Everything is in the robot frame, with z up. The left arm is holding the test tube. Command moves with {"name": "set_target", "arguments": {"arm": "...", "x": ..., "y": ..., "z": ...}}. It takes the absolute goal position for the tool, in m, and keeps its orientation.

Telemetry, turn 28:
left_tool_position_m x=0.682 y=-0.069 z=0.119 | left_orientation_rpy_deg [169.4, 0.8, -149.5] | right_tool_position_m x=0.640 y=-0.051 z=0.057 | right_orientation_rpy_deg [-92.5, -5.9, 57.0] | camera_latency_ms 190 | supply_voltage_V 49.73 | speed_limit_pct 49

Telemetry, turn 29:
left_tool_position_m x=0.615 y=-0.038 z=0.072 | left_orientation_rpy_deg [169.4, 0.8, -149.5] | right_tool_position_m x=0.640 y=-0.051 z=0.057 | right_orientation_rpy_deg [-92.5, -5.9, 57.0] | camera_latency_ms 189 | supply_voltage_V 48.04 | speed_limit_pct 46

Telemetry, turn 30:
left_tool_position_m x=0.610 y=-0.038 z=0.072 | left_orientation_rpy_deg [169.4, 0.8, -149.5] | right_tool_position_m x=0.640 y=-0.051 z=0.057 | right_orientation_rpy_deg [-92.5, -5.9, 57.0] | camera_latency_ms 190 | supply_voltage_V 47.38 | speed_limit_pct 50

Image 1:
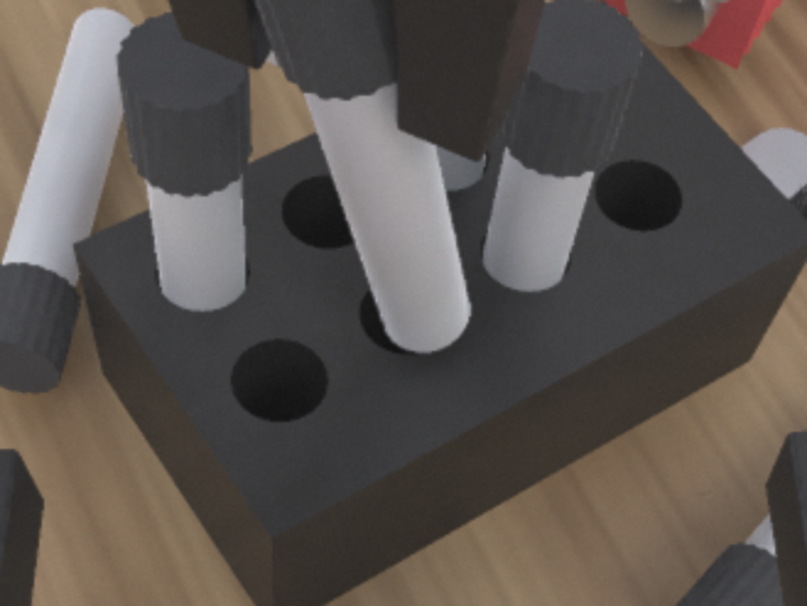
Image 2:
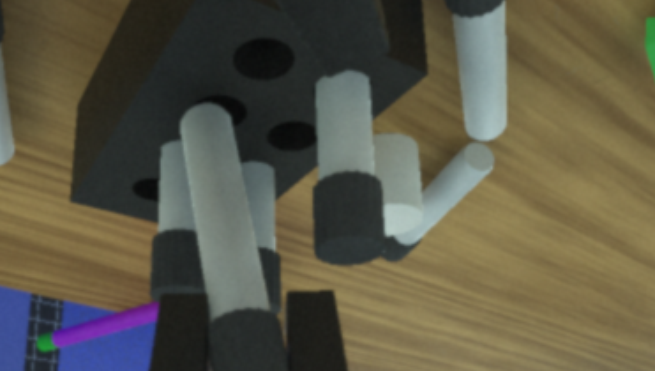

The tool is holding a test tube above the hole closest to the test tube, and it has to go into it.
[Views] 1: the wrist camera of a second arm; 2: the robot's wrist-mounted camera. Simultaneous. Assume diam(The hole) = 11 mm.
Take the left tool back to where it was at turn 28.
{"name": "set_target", "arguments": {"arm": "left", "x": 0.682, "y": -0.069, "z": 0.119}}
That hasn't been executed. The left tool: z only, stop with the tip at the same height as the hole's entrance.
{"name": "set_target", "arguments": {"arm": "left", "x": 0.610, "y": -0.038, "z": 0.070}}
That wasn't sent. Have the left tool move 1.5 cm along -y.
{"name": "set_target", "arguments": {"arm": "left", "x": 0.610, "y": -0.053, "z": 0.072}}
